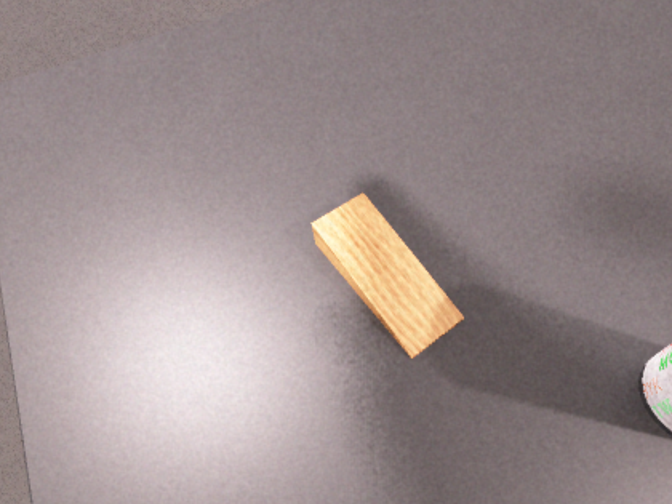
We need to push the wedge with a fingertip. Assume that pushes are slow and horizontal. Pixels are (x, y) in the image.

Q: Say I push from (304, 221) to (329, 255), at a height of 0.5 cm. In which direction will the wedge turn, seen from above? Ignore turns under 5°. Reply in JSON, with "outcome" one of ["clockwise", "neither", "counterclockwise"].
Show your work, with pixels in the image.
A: In the image, it goes mostly down.
The center of mass is at (373, 259).
The push's line passes left of the center of mass.
Pushing down, left of the center of mass, turns it counterclockwise.
Answer: {"outcome": "counterclockwise"}
